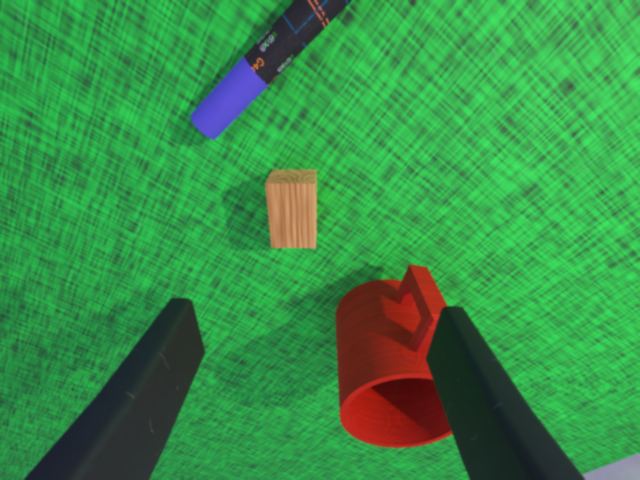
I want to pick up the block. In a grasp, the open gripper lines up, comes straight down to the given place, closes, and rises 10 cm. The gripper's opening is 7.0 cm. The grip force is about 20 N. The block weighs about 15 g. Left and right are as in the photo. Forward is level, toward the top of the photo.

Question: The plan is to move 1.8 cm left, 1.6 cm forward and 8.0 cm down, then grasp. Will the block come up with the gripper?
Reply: No.
